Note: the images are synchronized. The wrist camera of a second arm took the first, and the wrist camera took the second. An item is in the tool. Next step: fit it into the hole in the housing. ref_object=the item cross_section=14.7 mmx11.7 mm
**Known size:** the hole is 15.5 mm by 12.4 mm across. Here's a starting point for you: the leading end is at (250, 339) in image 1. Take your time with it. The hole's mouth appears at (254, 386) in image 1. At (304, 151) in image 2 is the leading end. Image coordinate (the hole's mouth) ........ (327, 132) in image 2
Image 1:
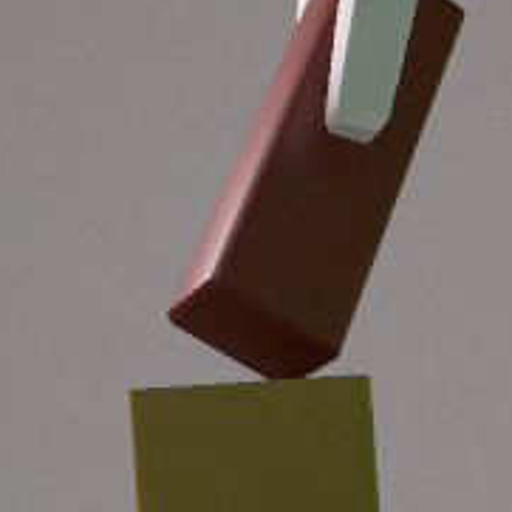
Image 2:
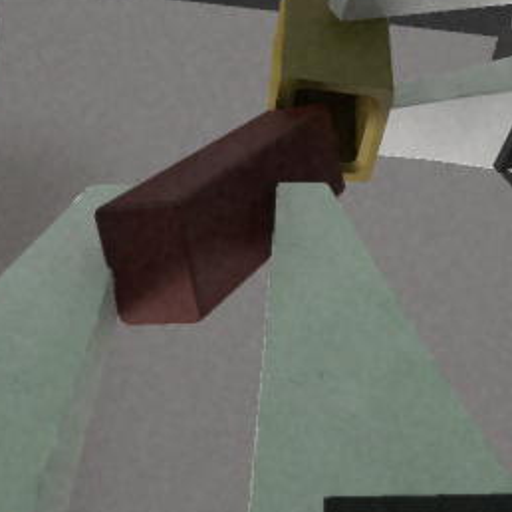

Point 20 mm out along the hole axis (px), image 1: (239, 174)
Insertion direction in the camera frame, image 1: [0.07, 1.00, -0.01]
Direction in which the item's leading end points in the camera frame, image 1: [-0.27, 0.84, -0.47]
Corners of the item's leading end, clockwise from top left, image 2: (266, 113), (327, 105), (344, 189), (283, 195)
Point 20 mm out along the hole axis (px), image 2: (327, 226)
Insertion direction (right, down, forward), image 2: [-0.02, -0.65, 0.76]
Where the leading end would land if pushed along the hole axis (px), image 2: (305, 130)
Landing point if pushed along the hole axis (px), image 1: (254, 388)

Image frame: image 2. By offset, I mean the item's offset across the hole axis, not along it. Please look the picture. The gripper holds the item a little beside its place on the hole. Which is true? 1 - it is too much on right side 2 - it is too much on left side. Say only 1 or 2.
2

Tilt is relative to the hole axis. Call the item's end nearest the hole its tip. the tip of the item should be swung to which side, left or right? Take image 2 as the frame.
left

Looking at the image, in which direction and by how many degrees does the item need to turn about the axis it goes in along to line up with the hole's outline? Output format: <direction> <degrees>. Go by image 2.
clockwise 27.0

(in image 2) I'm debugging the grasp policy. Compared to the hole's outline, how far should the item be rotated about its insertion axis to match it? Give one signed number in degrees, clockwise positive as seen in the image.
27.0°

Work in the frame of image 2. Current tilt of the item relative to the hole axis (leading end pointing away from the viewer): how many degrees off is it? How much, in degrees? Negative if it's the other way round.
+27.4

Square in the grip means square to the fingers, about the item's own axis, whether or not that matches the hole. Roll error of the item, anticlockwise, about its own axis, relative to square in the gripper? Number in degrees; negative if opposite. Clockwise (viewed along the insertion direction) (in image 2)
+11.4

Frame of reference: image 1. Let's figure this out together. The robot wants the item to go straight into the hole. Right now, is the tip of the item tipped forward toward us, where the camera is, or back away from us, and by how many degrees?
Forward toward us, 26.6 degrees.

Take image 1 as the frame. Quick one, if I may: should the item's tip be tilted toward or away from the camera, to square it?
Away

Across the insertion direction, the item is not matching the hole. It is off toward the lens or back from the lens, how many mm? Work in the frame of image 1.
Back from the lens, 3.6 mm.

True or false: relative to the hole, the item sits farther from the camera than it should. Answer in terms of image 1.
True
